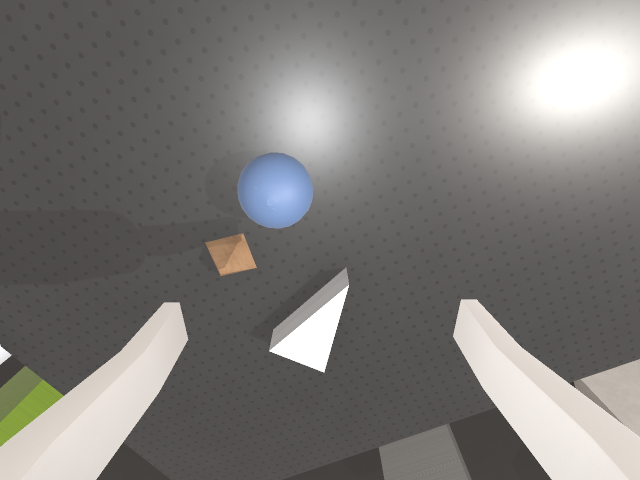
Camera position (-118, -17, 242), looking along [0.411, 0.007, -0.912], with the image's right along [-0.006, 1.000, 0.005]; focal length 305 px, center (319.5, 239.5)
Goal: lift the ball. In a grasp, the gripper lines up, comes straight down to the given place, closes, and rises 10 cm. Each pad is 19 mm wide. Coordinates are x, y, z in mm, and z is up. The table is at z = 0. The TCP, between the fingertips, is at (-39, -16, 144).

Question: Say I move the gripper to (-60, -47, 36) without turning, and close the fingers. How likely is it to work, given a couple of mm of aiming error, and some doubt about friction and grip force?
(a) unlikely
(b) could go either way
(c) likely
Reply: b

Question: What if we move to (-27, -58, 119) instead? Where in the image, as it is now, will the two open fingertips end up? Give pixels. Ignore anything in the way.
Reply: (120, 308) and (343, 305)

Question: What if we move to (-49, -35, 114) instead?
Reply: (163, 261) and (393, 259)

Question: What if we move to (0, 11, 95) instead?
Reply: (273, 319) and (455, 317)

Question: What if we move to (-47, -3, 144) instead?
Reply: (212, 304) and (493, 301)

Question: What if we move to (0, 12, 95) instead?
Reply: (274, 319) and (456, 317)

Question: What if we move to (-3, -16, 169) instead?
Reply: (173, 443) and (466, 440)

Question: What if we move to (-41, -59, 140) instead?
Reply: (78, 310) and (346, 307)

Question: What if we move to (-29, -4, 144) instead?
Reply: (214, 340) and (480, 337)
